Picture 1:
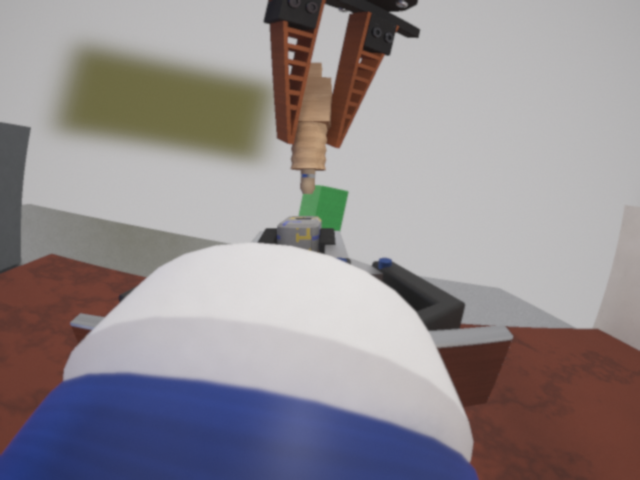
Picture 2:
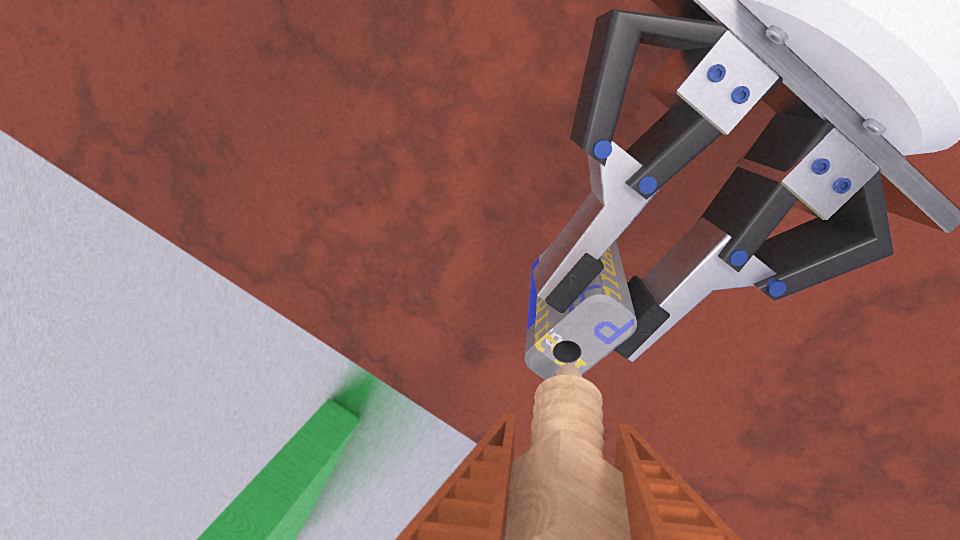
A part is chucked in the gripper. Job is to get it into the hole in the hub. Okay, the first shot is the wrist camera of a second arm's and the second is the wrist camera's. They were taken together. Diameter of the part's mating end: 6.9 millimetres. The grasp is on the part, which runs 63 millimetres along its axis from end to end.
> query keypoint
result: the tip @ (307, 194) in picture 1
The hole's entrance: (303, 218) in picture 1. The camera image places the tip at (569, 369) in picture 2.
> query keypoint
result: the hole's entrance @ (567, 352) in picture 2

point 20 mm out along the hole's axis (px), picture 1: (303, 176)

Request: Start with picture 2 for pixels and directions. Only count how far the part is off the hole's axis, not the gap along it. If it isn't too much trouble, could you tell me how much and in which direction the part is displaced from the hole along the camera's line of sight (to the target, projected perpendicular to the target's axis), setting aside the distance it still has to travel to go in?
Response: 3.2 mm toward the camera

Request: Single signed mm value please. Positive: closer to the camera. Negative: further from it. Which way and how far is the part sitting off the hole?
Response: 3.2
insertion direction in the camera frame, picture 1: [-0.01, 0.98, 0.18]
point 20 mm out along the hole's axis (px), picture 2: (568, 400)

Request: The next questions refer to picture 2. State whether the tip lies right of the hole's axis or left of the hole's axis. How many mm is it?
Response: 0.4 mm right
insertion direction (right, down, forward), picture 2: [0.13, -0.48, 0.87]
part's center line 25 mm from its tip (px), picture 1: (309, 140)

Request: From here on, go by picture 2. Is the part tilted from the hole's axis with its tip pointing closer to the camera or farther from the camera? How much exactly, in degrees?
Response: 1 degree closer
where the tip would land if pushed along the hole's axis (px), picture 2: (568, 343)
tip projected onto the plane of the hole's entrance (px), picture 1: (307, 219)

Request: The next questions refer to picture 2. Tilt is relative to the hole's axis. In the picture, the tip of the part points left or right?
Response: right
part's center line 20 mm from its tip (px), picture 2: (567, 426)

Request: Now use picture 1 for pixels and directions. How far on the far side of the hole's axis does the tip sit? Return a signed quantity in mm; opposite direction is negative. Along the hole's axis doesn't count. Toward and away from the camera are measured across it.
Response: -2.8
